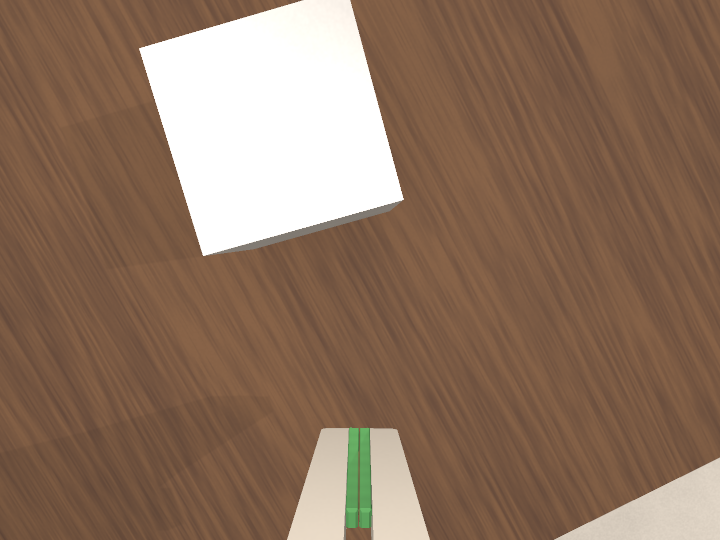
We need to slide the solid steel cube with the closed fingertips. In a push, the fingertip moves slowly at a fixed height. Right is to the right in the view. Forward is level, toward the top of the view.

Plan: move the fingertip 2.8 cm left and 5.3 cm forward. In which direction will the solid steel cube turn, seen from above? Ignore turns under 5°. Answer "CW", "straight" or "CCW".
CW
